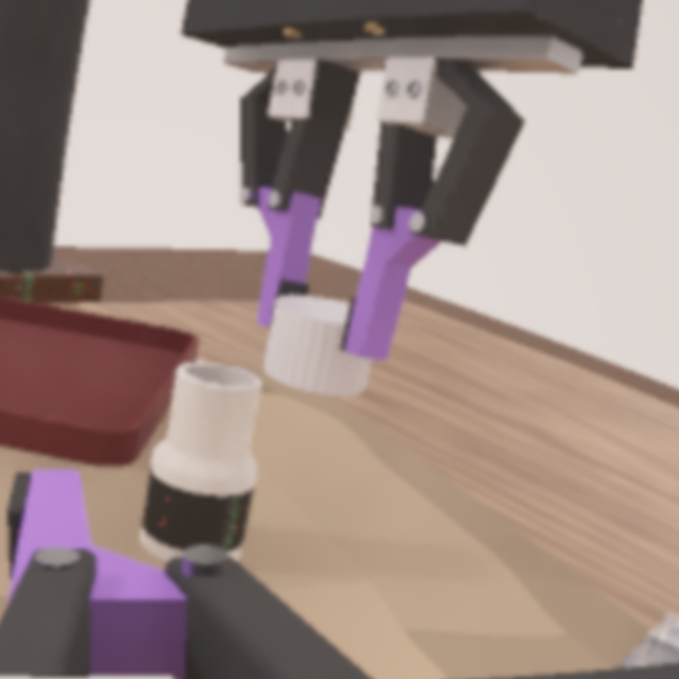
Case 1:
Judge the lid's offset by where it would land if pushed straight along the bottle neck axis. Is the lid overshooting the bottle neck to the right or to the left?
right
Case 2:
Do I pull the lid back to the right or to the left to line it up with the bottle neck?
left
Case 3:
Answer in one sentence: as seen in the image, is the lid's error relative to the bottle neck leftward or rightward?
Its error is rightward.
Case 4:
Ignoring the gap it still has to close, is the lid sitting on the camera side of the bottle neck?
No
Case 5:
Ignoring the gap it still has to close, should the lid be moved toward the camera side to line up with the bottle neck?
Yes
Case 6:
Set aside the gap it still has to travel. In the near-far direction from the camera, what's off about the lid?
It's too far from the camera.
